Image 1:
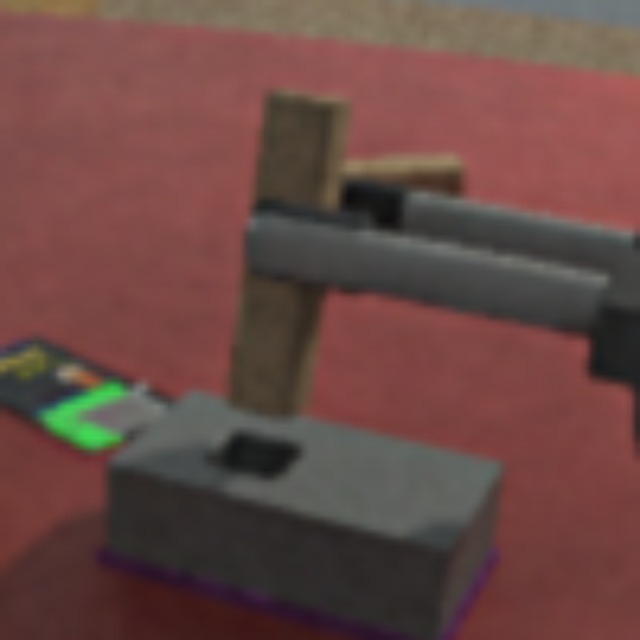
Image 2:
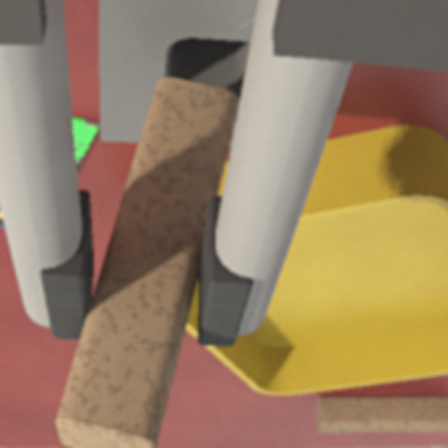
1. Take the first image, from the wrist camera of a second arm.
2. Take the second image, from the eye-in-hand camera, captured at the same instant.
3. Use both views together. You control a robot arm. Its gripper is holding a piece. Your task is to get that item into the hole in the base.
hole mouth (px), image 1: [253, 453]
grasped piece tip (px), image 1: [267, 407]
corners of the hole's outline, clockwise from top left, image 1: [199, 461], [233, 428], [307, 446], [275, 480]
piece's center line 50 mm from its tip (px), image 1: [299, 172]
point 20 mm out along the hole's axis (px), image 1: [258, 367]
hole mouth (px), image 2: [214, 71]
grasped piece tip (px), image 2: [196, 107]
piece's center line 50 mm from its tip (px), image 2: [130, 352]
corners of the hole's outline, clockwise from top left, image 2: [172, 39], [265, 45], [253, 101], [167, 96]
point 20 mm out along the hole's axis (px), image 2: [214, 157]
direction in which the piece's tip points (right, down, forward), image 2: [0.24, -0.88, 0.41]
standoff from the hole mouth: 9.7 mm
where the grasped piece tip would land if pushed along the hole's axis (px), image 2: [196, 67]
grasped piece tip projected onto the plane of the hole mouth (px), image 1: [264, 448]
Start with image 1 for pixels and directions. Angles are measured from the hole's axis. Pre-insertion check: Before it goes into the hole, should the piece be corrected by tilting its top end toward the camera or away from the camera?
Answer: Its top end should be tilted 11° toward the camera.
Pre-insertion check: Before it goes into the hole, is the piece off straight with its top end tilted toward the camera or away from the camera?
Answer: Its top end is tilted 11° away from the camera.
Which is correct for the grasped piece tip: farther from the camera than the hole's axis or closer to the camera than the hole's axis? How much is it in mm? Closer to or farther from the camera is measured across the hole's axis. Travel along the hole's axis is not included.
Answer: farther, 2.9 mm
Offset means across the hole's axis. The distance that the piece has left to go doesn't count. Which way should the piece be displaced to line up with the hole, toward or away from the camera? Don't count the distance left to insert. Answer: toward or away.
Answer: toward
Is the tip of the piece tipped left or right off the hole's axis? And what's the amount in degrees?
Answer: left, 4°
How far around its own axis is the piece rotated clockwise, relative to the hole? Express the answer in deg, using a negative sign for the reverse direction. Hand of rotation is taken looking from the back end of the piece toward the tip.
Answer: -1
